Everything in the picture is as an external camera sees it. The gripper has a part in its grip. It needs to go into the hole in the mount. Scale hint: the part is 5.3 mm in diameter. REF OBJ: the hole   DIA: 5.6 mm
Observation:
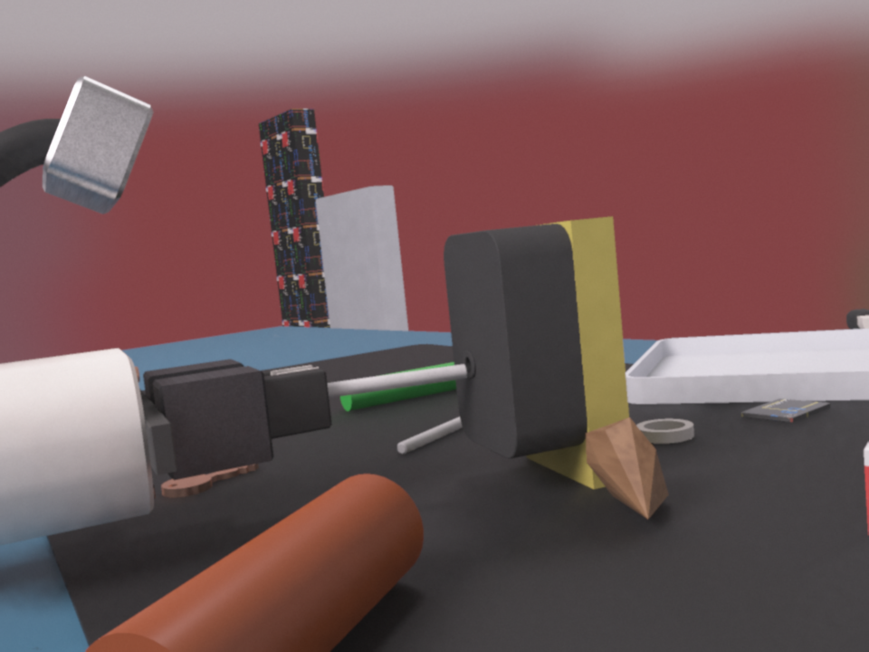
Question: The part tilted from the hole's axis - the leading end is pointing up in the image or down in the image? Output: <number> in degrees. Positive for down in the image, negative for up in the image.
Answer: +1
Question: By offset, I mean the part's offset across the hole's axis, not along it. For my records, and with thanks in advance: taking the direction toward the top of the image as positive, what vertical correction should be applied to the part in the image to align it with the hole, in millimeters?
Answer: +2.2 mm
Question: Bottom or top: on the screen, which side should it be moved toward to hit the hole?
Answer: top
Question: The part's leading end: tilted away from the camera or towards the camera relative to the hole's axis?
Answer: Towards
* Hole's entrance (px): (468, 364)
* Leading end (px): (466, 371)
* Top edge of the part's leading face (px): (465, 365)
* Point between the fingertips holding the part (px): (318, 394)
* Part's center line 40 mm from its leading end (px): (359, 386)
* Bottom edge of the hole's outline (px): (469, 372)
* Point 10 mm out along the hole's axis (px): (442, 368)
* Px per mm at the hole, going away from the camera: 1.0
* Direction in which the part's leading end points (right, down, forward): [0.97, -0.12, 0.22]
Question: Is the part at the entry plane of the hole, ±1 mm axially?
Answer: Yes
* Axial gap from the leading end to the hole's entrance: 0.4 mm
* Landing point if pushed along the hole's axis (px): (467, 370)
